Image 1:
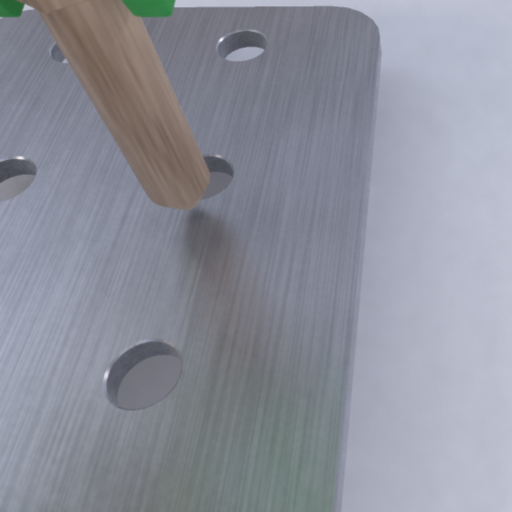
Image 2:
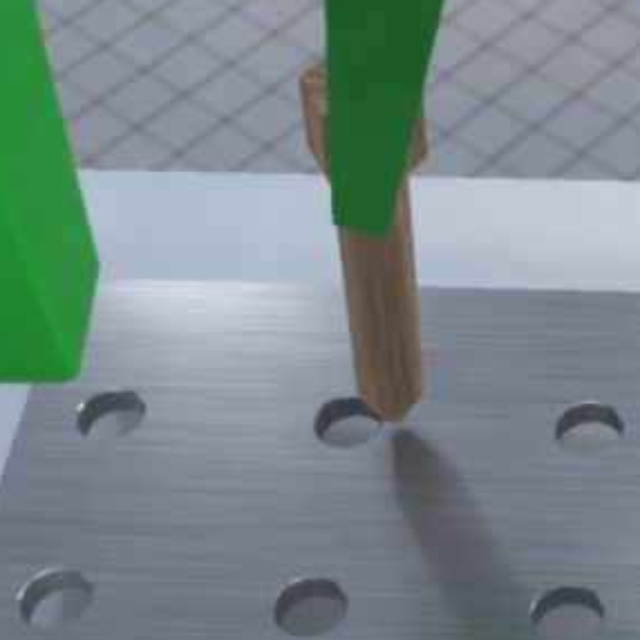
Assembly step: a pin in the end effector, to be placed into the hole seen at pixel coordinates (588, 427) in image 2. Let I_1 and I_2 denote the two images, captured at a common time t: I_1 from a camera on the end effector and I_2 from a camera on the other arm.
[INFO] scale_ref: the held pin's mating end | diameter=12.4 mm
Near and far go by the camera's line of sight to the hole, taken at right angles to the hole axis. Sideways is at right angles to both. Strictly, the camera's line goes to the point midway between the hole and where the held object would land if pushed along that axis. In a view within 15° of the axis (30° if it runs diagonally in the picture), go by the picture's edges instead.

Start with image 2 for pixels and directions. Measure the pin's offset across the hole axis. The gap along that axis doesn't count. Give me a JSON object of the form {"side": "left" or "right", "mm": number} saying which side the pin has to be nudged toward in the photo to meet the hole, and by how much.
{"side": "right", "mm": 35}
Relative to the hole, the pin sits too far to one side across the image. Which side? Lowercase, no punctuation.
left
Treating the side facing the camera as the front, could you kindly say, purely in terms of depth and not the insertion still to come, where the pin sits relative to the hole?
Behind it
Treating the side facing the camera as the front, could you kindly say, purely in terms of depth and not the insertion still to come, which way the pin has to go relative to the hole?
Toward the front
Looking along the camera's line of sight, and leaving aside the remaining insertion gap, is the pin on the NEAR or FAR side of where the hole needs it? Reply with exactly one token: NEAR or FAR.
FAR
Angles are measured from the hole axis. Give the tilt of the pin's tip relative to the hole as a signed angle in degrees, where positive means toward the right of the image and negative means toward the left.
-6°
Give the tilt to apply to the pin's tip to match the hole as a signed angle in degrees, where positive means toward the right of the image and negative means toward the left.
+6°
